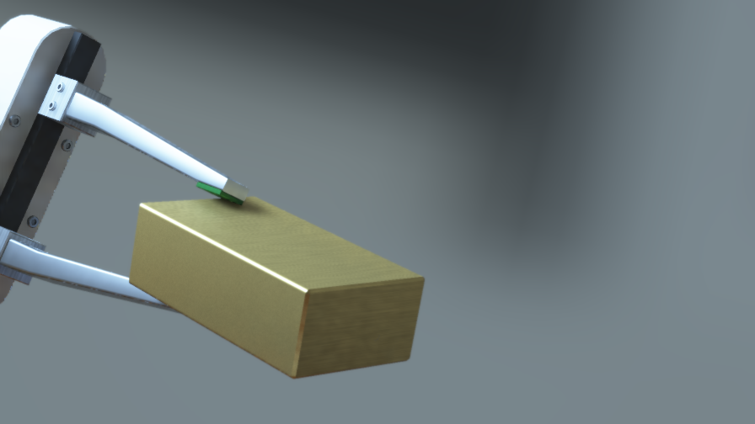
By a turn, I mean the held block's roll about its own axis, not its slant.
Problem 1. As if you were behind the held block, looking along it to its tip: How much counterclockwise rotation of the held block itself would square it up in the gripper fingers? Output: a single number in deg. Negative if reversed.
23
